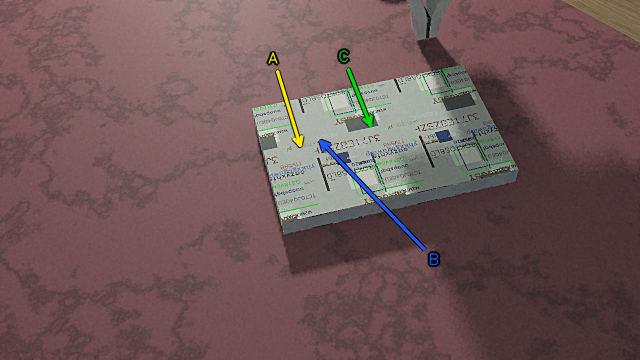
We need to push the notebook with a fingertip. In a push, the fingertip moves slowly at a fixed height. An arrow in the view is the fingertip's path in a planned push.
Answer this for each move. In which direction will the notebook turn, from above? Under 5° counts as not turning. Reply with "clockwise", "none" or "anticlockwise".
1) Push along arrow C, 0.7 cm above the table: none
